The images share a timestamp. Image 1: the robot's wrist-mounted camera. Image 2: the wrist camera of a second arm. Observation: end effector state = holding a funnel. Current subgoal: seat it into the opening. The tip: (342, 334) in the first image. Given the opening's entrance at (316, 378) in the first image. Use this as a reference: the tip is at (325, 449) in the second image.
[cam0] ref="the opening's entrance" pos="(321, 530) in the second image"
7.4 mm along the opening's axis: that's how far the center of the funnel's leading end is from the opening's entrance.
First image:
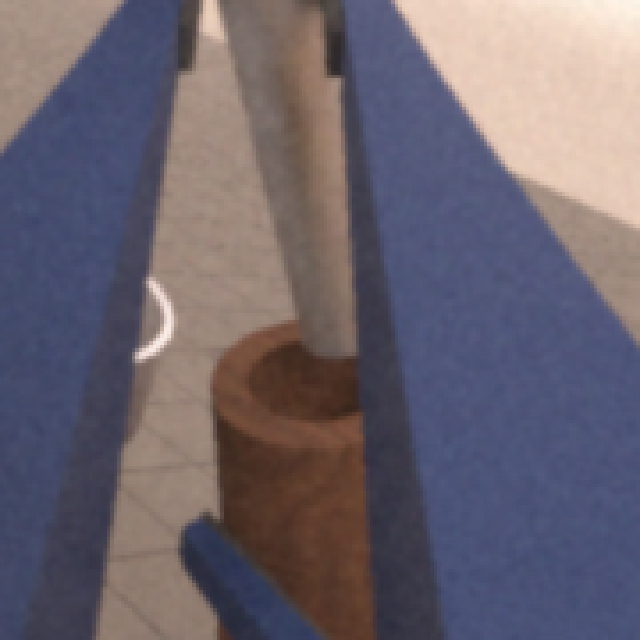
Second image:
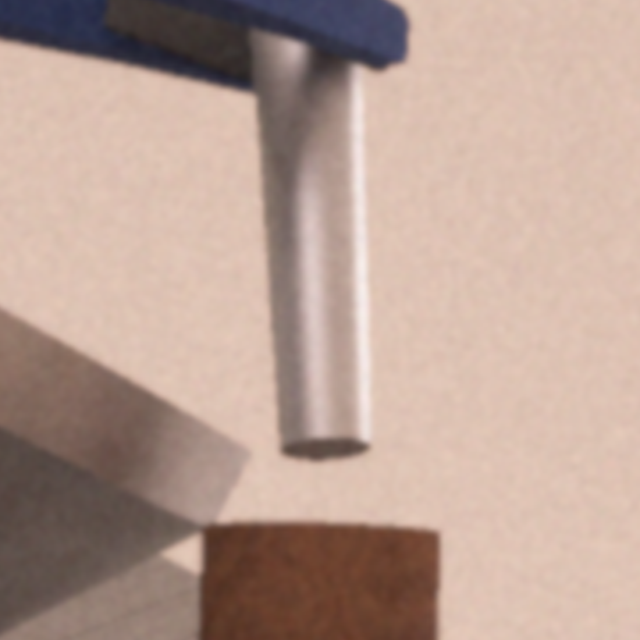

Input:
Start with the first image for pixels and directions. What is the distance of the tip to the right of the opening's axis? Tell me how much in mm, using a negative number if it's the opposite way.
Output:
3
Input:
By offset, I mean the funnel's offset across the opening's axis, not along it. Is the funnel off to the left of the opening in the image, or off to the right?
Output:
It's off to the right.
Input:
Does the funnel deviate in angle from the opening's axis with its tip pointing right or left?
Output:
Right
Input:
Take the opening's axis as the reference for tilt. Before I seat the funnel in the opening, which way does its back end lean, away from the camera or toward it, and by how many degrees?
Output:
Away from the camera, by 3 degrees.
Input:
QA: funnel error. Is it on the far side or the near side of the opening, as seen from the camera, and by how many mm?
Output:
Near side, 3 mm
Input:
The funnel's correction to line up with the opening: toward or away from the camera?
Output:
Away
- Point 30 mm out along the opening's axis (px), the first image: (304, 131)
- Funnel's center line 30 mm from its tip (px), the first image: (286, 75)
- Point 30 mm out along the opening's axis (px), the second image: (330, 223)
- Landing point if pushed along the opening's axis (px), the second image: (323, 527)
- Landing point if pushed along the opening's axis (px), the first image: (345, 393)
